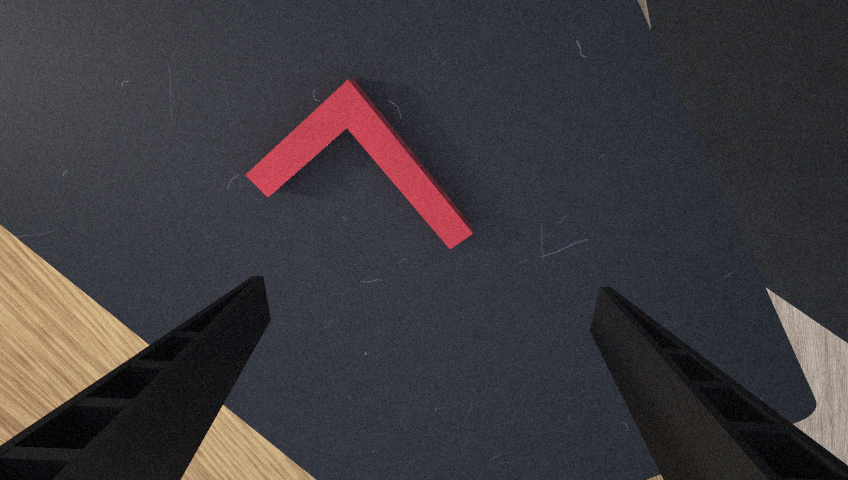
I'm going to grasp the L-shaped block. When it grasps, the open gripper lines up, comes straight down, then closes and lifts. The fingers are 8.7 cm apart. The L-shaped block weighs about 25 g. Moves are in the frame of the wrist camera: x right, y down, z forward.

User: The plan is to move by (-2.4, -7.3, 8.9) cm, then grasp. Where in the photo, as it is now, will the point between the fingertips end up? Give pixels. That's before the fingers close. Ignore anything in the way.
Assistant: (378, 126)

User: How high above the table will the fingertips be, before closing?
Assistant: 0.4 cm

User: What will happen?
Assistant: A finger hits the L-shaped block on the way in.

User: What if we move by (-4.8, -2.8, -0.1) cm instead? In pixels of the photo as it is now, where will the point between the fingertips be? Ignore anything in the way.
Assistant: (247, 198)

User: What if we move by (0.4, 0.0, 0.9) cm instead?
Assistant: (442, 298)
